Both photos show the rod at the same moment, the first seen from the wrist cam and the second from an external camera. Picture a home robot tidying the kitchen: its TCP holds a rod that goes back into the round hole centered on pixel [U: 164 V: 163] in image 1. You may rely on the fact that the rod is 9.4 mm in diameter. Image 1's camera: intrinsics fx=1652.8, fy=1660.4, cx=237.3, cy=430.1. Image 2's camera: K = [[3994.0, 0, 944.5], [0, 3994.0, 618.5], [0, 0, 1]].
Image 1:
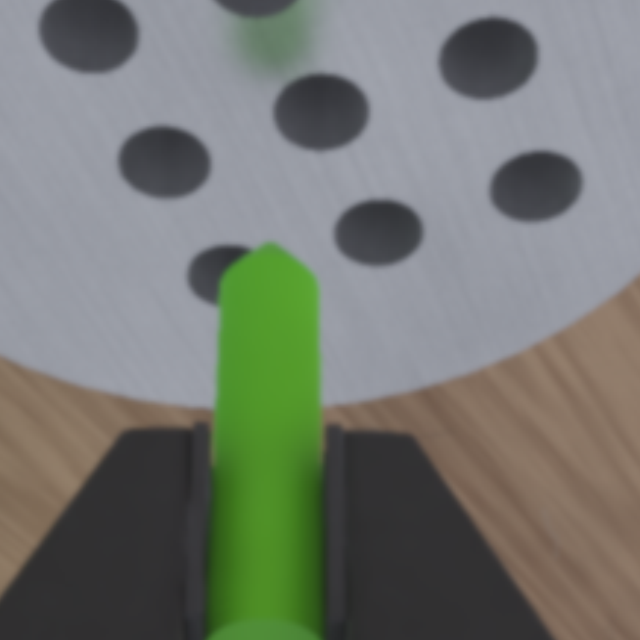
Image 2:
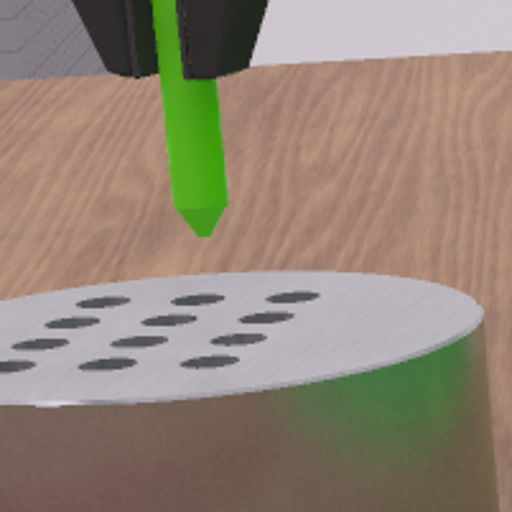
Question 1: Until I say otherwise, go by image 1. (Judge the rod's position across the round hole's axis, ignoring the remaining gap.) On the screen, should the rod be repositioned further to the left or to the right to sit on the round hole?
It should be repositioned further to the left.

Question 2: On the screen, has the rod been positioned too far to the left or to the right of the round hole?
It has been positioned too far to the right.

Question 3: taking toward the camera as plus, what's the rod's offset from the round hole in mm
+1.6 mm
